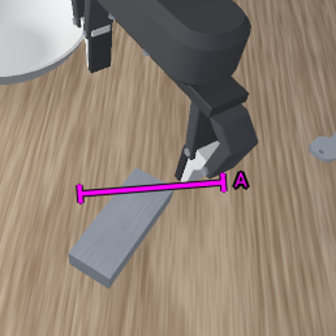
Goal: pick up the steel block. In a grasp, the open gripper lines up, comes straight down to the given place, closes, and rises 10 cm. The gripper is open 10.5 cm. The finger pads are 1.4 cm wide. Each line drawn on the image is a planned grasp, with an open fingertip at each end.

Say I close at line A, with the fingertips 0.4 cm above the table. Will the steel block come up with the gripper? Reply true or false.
false
